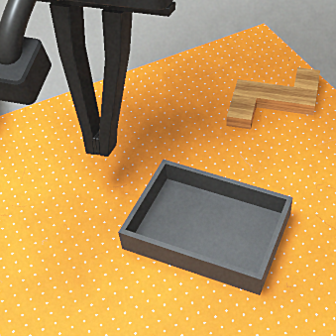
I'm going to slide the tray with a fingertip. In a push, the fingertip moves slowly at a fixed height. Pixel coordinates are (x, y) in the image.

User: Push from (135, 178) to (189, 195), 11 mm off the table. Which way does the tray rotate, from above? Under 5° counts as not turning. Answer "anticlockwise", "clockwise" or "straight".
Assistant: clockwise

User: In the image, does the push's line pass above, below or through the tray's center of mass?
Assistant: Above it

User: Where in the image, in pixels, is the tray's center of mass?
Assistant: (208, 225)
